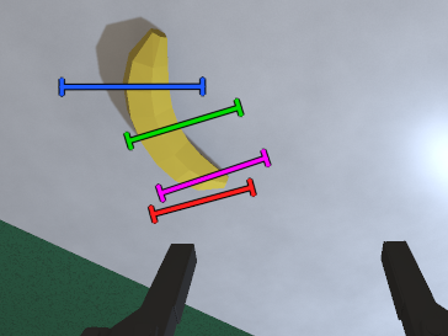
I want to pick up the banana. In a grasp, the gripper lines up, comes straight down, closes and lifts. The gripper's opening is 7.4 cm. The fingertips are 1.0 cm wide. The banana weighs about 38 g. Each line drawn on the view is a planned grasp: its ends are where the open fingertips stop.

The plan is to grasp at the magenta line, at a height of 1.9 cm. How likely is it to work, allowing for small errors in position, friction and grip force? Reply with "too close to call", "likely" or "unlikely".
unlikely
